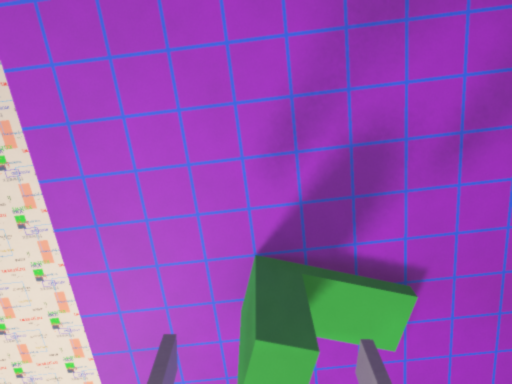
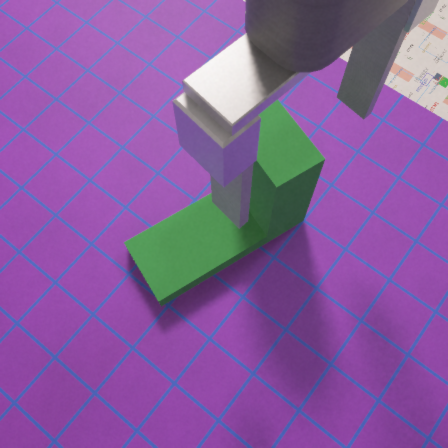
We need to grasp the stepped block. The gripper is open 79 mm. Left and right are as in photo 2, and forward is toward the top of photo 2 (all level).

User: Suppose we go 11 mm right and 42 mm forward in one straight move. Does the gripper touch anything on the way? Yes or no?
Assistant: Yes
